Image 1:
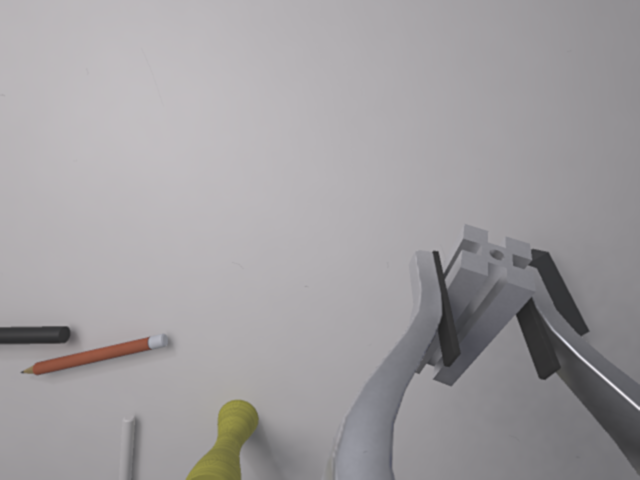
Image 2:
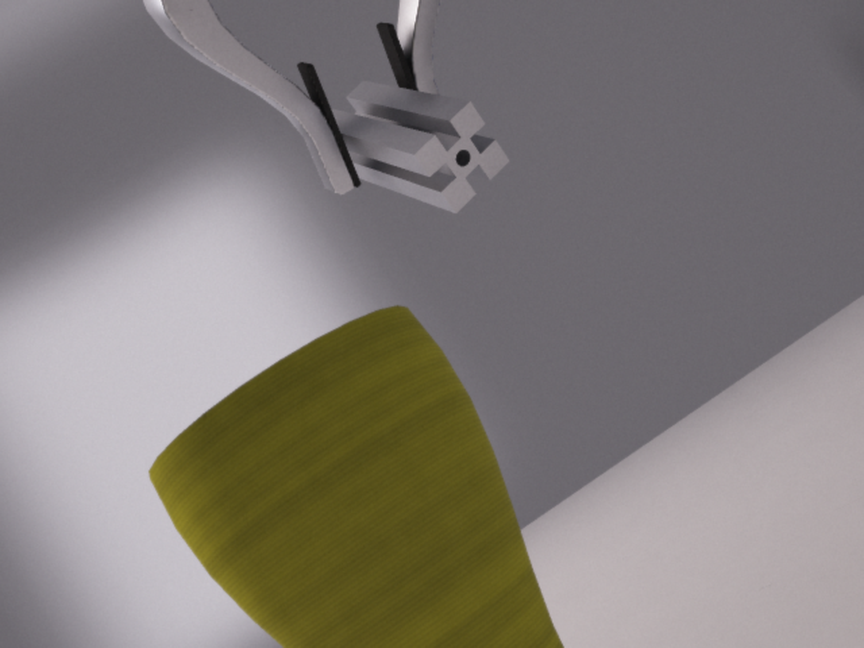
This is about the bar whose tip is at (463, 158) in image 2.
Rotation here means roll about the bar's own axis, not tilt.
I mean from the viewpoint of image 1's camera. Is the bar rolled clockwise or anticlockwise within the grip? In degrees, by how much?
clockwise, 15 degrees
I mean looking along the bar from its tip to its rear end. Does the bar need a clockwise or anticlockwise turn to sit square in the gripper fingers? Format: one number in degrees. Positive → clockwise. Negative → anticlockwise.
+15
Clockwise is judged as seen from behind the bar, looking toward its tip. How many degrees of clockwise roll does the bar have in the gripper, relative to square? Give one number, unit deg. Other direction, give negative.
+15
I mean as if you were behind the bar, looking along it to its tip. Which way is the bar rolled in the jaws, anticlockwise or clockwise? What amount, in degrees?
clockwise, 15 degrees
